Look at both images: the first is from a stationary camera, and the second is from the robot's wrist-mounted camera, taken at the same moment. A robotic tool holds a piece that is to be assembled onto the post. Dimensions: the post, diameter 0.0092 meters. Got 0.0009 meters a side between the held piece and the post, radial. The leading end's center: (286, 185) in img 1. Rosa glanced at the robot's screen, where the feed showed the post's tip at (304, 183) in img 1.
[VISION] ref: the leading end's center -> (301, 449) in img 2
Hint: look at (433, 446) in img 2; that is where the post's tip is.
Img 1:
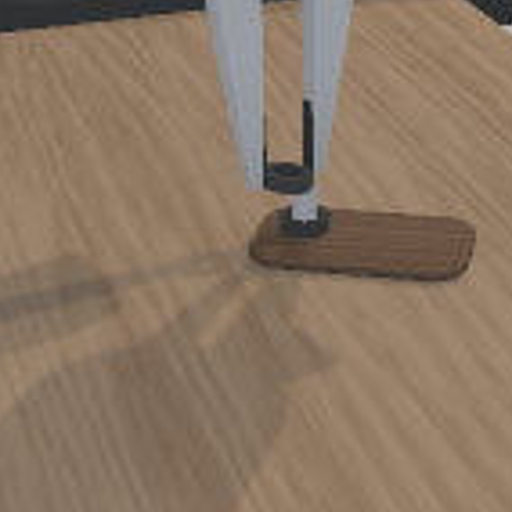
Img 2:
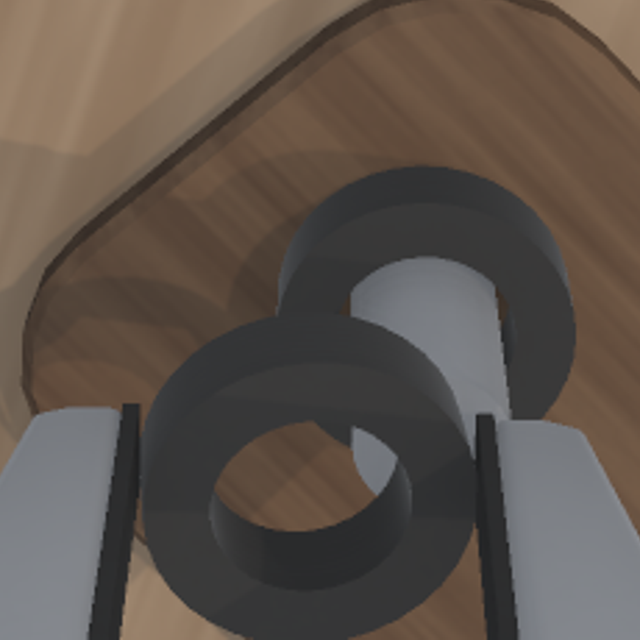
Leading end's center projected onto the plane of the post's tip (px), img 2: (301, 437)
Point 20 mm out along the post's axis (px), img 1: (303, 130)

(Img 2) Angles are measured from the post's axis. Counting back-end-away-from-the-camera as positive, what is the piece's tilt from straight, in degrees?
2 degrees

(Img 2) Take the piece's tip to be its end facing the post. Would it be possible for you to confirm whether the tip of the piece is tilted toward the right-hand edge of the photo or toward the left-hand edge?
It is tilted toward the left-hand edge.

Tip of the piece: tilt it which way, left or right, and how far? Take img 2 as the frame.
7° to the right
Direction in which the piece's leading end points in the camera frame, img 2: [-0.07, -0.35, 0.93]

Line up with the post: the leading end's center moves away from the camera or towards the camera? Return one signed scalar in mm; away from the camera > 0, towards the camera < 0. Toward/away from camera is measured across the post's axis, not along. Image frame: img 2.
0.6

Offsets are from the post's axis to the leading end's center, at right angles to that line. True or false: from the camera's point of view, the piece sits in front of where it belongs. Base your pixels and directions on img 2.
True
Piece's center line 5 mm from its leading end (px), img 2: (311, 505)
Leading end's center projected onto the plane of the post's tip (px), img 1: (286, 188)
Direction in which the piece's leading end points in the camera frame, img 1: [-0.08, 0.91, 0.41]
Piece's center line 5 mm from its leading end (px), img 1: (287, 171)

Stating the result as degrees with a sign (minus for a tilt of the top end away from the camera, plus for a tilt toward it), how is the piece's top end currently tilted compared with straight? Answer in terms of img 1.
-2°

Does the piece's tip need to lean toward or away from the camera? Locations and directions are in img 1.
It needs to lean away from the camera.

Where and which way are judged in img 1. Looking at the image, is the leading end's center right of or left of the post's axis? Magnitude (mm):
Left, 6.3 mm

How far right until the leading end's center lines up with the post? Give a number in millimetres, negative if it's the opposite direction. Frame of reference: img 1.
6.3
